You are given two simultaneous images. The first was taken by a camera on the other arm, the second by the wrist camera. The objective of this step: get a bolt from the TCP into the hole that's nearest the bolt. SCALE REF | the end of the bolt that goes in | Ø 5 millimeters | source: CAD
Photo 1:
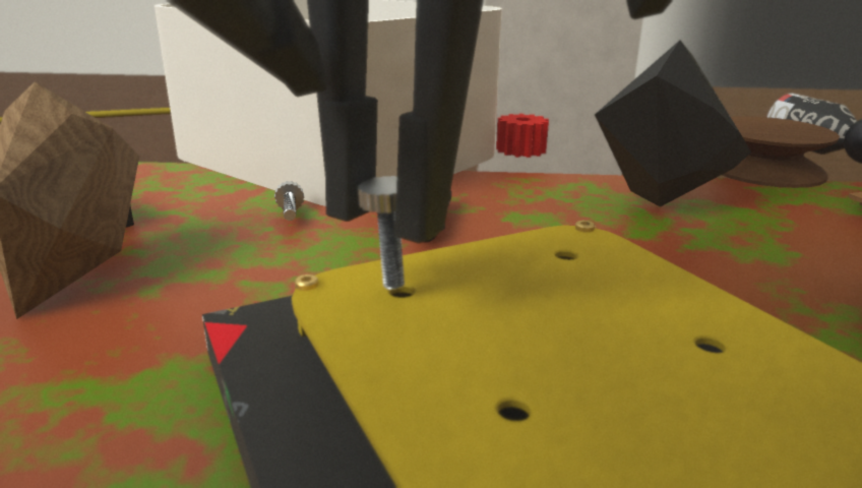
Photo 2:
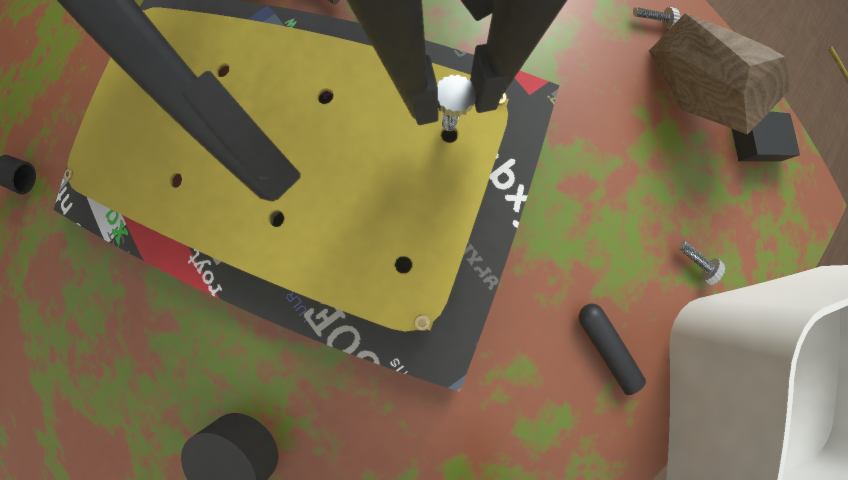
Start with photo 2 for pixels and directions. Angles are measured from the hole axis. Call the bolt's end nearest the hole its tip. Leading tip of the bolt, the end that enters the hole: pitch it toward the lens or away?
Away

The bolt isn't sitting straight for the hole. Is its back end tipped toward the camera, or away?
Away

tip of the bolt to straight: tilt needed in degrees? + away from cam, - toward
+3°

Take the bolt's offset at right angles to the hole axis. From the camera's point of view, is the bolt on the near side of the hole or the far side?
The far side.

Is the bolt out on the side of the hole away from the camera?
Yes

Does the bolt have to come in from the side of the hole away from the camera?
Yes

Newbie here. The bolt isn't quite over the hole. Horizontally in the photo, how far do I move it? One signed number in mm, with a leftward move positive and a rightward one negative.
-1 mm

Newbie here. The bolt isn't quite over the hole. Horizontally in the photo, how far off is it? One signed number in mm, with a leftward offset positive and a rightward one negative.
+1 mm

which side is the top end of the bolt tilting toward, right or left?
right

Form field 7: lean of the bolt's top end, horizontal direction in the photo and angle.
Right, 2°
